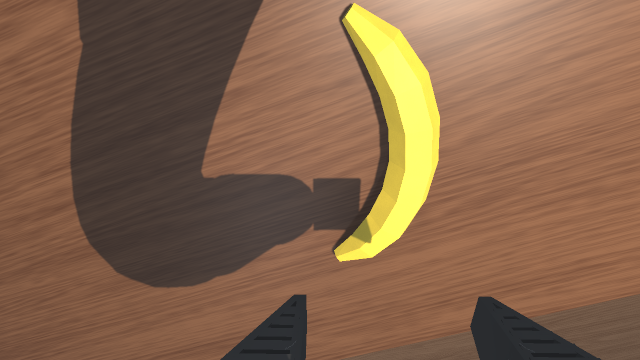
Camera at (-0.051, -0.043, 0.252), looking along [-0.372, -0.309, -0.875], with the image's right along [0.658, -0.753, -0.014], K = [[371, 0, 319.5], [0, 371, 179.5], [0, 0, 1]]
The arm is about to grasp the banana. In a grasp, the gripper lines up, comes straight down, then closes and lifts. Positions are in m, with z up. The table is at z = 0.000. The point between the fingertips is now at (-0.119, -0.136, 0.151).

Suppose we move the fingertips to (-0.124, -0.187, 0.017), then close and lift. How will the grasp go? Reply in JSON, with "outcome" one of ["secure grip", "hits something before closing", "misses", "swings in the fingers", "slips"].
{"outcome": "slips"}

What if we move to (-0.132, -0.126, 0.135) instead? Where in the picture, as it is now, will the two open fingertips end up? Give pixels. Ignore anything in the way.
(271, 286) and (422, 288)

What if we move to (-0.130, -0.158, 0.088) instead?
(329, 249) and (443, 250)
